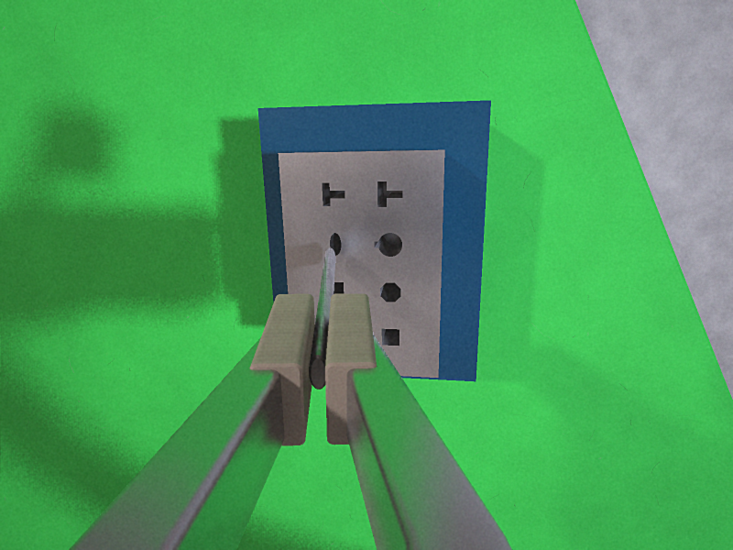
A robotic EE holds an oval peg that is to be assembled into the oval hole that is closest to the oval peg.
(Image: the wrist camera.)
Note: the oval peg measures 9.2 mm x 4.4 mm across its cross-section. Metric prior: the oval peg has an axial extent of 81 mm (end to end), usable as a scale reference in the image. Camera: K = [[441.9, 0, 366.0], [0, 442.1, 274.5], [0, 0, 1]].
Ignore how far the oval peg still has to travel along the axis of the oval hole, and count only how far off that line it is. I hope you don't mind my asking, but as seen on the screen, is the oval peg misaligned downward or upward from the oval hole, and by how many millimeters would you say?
Downward, 3.5 mm

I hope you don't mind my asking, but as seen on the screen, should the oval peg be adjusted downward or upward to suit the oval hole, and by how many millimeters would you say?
Upward, 3.5 mm

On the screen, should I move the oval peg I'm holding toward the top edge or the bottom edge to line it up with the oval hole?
top

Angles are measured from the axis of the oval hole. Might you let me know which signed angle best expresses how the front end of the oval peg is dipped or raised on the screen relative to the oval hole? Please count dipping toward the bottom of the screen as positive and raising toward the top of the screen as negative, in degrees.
-5°

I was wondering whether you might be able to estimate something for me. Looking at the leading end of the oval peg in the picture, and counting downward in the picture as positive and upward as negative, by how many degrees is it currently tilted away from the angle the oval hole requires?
-5°

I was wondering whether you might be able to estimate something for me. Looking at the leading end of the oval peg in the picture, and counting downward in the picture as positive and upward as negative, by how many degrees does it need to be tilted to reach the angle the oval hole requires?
+5°

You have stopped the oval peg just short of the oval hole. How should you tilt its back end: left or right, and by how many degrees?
Left, 10°

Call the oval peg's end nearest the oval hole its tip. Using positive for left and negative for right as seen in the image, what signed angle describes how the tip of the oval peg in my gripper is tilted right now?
10°

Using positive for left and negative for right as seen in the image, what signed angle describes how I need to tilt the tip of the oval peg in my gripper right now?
-10°
